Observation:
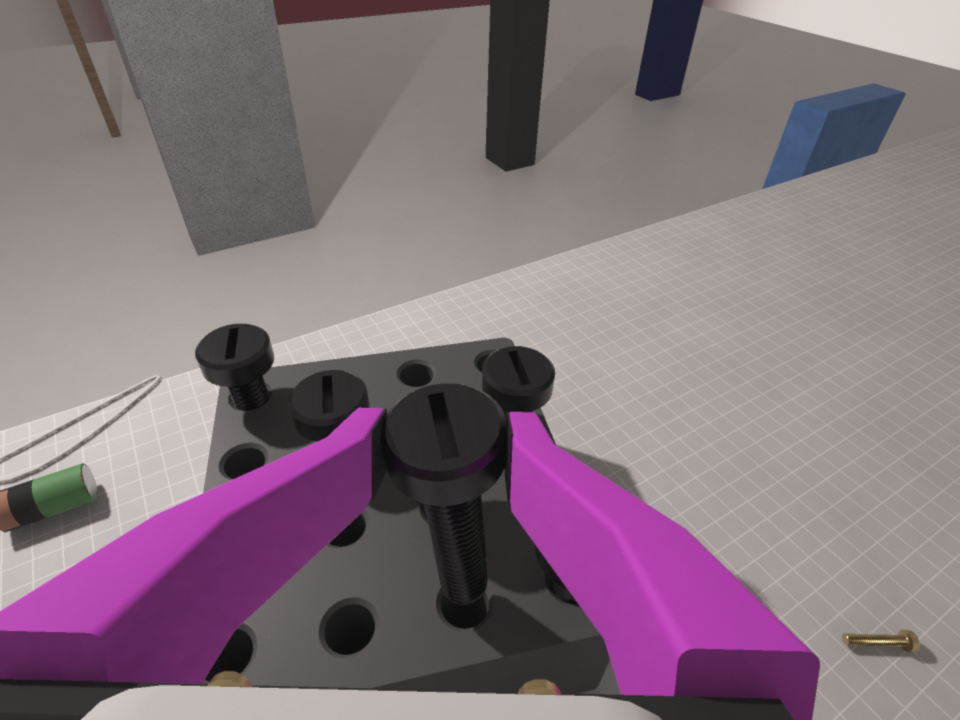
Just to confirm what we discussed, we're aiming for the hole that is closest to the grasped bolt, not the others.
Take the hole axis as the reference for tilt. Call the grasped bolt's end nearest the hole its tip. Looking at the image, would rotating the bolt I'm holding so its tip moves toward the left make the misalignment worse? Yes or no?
No
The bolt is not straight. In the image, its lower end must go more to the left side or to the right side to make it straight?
left
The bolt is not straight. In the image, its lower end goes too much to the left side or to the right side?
right
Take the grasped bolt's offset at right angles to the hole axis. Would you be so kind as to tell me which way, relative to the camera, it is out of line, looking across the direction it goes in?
Away from the camera
